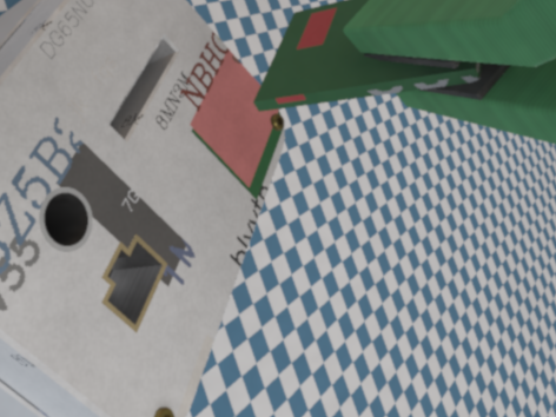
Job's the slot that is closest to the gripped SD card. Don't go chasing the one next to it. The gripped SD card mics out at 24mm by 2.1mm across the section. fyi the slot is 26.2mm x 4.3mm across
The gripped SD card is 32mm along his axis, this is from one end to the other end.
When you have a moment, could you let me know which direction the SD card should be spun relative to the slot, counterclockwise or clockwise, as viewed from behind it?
Counterclockwise
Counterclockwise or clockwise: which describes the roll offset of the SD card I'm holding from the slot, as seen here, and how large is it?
Clockwise, 1.6°.
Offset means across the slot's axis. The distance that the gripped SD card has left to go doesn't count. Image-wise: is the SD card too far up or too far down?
Too far down
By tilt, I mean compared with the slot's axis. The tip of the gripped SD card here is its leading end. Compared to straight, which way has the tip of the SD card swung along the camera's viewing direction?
Toward the camera
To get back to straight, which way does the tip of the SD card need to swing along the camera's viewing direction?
Away from the camera
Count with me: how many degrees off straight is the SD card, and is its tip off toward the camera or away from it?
4.8 degrees, toward the camera.
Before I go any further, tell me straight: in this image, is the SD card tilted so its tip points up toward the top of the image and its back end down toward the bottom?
Yes
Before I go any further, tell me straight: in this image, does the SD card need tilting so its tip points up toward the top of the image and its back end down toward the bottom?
No
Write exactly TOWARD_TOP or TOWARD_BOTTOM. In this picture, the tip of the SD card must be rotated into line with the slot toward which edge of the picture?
TOWARD_BOTTOM
